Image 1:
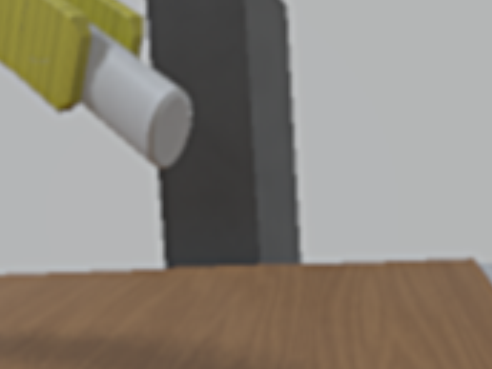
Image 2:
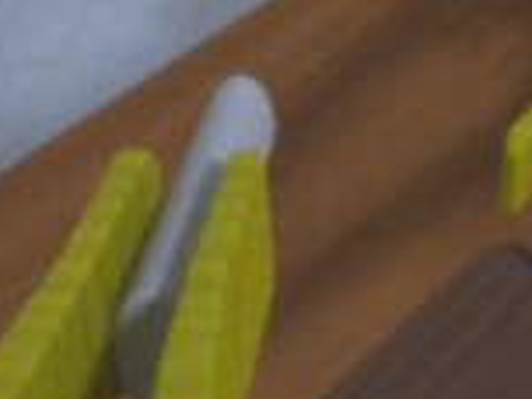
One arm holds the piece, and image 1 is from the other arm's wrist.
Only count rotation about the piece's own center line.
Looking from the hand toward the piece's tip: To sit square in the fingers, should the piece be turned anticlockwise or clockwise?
anticlockwise

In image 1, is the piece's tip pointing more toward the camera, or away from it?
toward

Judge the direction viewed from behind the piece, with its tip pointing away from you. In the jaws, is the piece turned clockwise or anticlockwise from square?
clockwise
